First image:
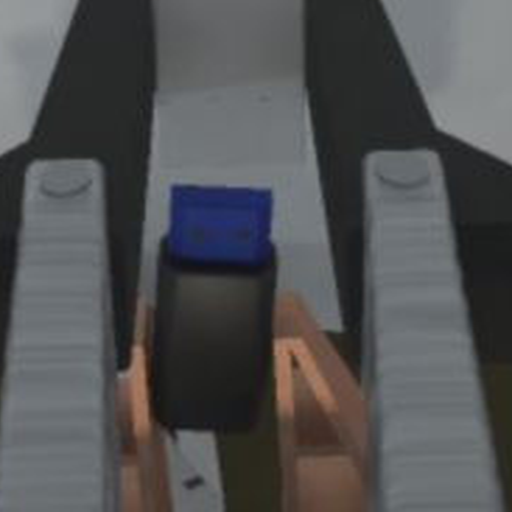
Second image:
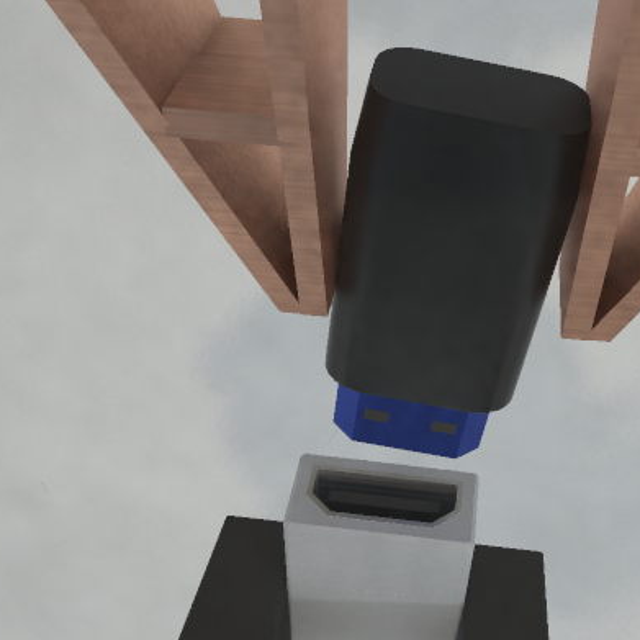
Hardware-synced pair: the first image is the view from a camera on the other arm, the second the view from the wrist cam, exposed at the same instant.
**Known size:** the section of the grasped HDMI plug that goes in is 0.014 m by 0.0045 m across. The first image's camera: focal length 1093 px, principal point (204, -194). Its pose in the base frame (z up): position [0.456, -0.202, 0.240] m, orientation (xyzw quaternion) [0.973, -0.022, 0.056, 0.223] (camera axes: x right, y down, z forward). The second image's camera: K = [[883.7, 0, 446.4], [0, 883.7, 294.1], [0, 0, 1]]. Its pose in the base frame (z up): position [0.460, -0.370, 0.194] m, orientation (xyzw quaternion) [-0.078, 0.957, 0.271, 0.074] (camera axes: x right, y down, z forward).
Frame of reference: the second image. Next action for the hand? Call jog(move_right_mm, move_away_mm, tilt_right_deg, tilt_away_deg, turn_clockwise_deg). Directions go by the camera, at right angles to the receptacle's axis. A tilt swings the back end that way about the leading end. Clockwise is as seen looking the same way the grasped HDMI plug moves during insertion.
jog(-1.7, -1.1, -5, 0, 0)
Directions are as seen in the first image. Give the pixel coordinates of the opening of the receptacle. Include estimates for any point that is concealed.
(232, 146)
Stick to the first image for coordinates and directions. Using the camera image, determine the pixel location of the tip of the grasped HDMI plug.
(222, 195)
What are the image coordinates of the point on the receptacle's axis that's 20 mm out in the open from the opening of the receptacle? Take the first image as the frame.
(236, 271)
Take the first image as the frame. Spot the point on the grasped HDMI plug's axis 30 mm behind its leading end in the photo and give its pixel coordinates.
(209, 371)
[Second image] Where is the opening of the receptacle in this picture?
(384, 496)
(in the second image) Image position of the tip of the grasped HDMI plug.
(406, 433)
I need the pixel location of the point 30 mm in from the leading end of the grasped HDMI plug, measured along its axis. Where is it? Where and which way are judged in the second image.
(465, 169)
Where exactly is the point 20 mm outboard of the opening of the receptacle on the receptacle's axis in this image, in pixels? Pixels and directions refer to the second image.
(392, 354)
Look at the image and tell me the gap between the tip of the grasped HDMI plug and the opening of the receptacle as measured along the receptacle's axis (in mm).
9 mm
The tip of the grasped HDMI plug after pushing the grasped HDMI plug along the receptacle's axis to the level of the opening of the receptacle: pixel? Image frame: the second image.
(401, 489)
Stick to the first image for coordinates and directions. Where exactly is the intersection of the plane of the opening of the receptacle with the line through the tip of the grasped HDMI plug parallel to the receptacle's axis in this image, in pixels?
(220, 141)
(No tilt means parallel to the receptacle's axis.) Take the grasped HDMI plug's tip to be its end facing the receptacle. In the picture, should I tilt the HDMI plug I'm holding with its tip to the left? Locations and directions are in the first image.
Yes
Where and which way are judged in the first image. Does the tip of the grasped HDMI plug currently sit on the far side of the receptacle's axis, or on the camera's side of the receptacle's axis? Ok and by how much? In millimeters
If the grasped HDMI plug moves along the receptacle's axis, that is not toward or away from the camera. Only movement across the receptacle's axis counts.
Far side, 1 mm
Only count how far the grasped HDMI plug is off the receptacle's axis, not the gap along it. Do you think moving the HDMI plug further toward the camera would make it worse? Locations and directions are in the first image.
No
